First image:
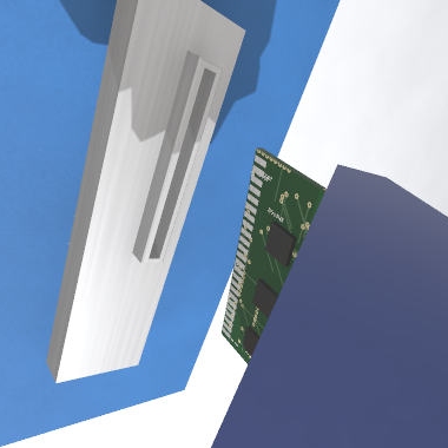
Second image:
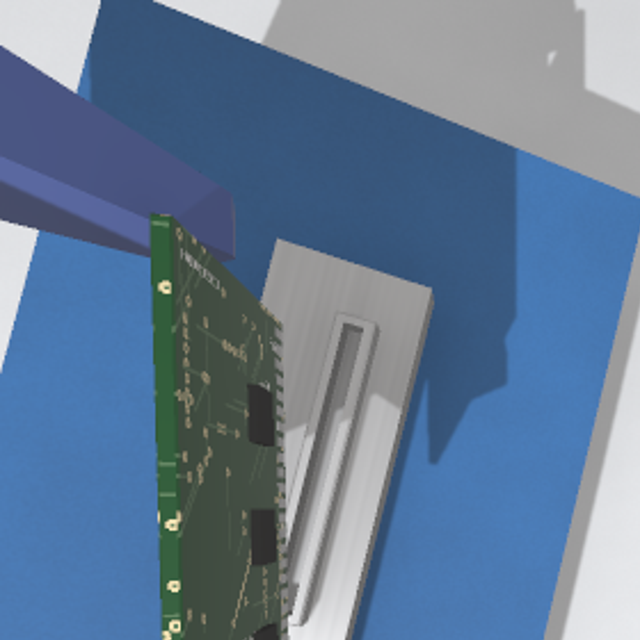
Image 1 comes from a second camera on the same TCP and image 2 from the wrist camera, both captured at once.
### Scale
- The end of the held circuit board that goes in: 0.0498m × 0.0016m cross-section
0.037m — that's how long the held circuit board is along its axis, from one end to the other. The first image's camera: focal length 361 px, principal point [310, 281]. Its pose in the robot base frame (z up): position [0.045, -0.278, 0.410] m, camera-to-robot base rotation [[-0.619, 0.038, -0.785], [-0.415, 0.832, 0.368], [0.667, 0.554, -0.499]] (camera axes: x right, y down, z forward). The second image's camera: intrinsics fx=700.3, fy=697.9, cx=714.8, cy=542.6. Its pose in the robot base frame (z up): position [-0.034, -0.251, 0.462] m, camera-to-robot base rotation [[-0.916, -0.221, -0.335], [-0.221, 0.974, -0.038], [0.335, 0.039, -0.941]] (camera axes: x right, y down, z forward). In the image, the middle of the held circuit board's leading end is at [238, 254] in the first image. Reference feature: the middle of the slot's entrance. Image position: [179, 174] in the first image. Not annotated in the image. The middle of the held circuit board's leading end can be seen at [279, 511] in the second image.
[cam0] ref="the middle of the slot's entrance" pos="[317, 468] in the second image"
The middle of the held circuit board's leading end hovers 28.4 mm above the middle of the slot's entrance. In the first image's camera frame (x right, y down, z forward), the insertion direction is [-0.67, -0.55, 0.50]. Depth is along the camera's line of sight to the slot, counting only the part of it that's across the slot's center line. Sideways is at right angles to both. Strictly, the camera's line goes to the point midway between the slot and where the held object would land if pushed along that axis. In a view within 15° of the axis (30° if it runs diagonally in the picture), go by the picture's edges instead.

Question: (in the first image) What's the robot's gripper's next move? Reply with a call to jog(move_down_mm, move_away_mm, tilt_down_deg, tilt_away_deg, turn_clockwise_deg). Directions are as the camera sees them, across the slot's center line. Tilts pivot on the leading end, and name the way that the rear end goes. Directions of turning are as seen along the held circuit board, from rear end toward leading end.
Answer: jog(-5.4, -5.2, 0, 0, 13)
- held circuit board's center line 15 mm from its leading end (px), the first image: [278, 291]
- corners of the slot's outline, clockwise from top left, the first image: [204, 67], [216, 73], [159, 259], [148, 258]
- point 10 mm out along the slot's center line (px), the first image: [199, 190]
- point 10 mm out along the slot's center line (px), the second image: [305, 464]
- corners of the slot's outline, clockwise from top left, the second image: [343, 321], [363, 327], [291, 616], [270, 612]
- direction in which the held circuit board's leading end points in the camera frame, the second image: [-0.33, -0.05, 0.94]
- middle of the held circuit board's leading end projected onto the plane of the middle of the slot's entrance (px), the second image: [320, 511]
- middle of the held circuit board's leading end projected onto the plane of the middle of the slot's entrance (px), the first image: [178, 200]
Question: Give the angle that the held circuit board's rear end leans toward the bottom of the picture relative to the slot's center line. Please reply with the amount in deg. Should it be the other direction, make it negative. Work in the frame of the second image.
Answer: 0
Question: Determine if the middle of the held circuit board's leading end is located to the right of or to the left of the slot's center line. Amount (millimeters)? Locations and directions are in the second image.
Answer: right, 0.3 mm
